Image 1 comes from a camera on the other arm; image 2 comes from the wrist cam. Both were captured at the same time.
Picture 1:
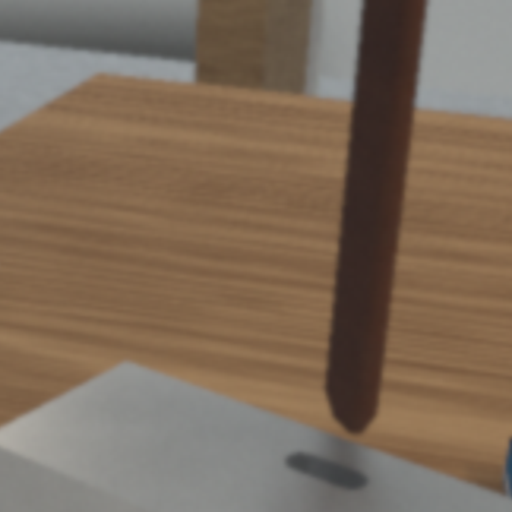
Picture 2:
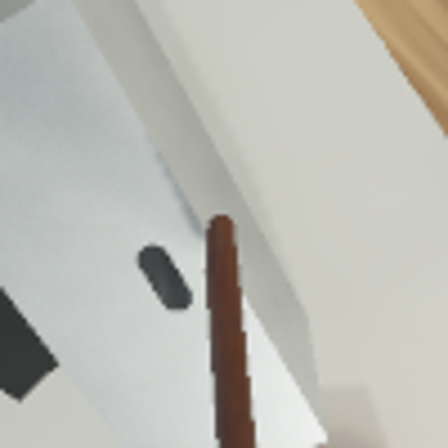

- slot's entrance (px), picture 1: (326, 470)
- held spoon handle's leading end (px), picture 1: (347, 423)
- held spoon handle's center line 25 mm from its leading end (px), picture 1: (364, 271)
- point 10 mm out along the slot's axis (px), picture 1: (332, 410)
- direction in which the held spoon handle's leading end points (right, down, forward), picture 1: [-0.05, 0.87, 0.49]
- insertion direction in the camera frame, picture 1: [-0.05, 0.87, 0.49]
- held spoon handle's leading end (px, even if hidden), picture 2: (218, 237)
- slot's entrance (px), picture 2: (165, 279)
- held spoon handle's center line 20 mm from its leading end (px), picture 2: (224, 306)
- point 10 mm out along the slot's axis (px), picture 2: (166, 312)
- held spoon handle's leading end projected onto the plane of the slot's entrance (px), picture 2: (217, 231)
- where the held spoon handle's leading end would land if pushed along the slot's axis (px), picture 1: (346, 433)

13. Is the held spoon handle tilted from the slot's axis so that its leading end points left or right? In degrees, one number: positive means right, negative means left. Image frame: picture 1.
0.0

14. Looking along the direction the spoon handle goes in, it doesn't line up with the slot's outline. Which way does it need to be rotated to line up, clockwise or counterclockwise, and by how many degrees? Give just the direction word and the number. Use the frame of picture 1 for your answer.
counterclockwise 31.9

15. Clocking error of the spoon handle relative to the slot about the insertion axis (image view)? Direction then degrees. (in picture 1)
CW 31.9 deg

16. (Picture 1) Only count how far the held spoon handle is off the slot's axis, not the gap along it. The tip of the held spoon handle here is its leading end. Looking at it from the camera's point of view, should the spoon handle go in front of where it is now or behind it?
front
